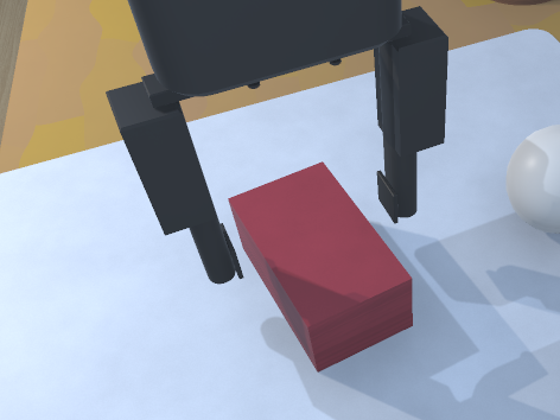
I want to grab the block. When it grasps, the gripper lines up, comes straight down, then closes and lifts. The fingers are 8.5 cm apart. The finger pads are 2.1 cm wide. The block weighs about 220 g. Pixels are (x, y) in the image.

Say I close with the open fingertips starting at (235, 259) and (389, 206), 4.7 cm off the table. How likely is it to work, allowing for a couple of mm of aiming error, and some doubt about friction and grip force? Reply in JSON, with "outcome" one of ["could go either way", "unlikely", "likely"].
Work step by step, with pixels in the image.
Way in: clear.
Between the pads: nothing. They close 0.5 cm short of it.
Answer: {"outcome": "unlikely"}
